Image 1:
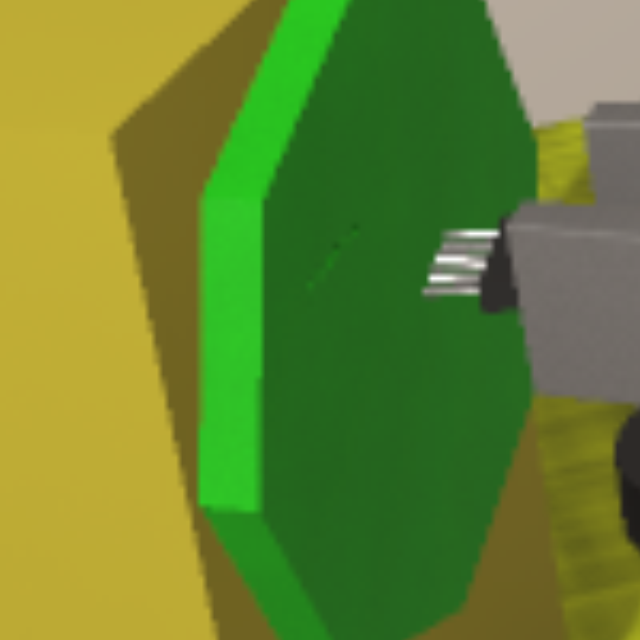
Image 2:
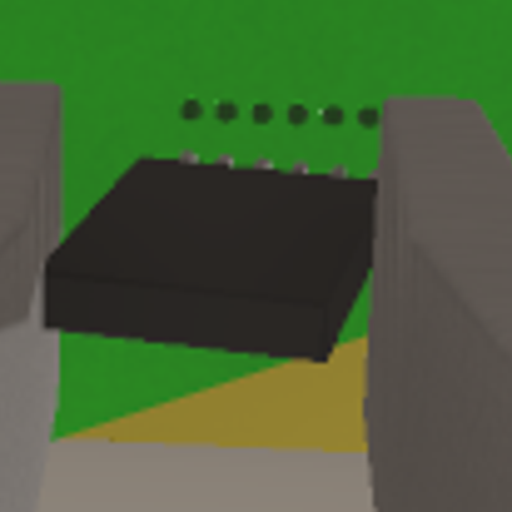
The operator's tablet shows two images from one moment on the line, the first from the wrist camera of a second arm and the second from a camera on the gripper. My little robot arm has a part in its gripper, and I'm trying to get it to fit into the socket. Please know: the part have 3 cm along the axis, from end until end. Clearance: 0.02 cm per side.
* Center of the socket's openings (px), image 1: (332, 256)
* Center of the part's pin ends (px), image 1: (435, 263)
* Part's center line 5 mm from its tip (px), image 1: (478, 262)
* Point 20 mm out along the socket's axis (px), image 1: (495, 267)
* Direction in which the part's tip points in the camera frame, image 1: [-0.98, 0.04, 0.22]
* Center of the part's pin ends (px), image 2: (282, 166)
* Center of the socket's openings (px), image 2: (279, 113)
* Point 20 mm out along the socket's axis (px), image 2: (283, 200)
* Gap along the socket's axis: 13 mm
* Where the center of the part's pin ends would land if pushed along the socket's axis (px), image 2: (279, 113)
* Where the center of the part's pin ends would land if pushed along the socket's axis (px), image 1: (332, 256)
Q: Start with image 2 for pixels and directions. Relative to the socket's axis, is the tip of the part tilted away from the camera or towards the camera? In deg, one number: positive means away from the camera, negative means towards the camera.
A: 2
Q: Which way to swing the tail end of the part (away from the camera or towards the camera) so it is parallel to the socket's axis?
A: Away
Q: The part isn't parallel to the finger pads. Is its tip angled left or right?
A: Right
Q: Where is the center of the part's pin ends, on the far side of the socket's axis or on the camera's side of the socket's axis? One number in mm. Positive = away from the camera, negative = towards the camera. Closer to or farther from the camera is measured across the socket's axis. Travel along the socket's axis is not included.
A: 0
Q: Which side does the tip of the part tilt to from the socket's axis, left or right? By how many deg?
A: Right, 11°
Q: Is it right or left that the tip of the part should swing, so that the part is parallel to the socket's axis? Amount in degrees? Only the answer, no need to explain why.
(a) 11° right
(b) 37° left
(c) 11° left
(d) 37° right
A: c
